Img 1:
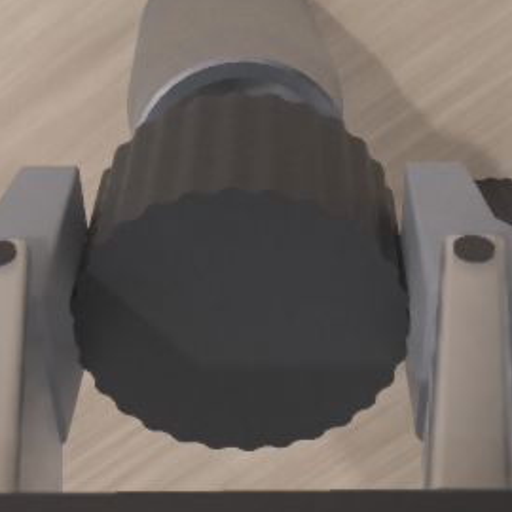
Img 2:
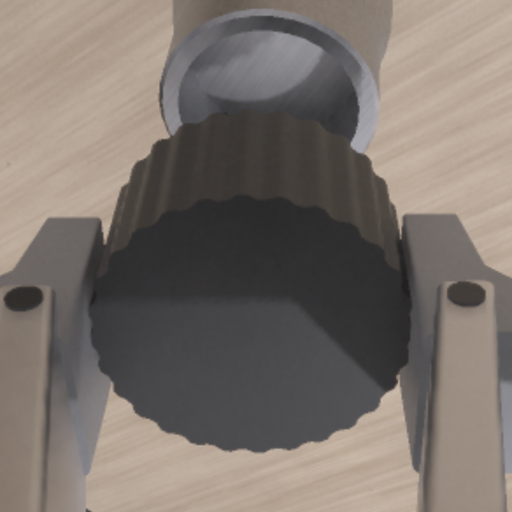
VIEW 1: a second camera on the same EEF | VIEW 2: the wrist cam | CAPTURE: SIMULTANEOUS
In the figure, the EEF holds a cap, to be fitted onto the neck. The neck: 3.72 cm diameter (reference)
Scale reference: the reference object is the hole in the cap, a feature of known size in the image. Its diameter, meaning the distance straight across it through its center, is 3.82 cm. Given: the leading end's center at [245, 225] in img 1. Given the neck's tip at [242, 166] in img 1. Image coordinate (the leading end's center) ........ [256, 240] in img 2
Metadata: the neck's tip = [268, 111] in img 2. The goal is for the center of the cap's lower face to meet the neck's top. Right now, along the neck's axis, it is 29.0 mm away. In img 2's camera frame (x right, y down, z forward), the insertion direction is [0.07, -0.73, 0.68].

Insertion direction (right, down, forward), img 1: [-0.08, -0.44, 0.89]
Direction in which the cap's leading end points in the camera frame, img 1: [0.00, -0.60, 0.80]
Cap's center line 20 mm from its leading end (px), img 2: [252, 321]
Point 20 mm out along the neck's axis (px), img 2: [256, 189]
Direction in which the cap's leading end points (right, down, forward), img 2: [0.00, -0.60, 0.80]
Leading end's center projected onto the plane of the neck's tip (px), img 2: [272, 123]
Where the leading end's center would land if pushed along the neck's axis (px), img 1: [237, 153]

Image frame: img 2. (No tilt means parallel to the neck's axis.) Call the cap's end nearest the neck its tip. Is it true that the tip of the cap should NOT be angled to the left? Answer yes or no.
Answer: yes

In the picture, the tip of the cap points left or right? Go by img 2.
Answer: left

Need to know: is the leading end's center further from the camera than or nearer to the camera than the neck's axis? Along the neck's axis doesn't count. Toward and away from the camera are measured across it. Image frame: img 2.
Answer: Further

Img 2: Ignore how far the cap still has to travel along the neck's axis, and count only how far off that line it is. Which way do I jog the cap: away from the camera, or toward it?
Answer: toward

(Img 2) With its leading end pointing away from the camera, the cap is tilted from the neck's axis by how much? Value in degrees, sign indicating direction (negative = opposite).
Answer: 11

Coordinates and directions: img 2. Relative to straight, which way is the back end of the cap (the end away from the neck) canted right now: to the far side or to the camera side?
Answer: Camera side

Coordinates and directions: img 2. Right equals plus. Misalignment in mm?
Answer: 1.0 mm
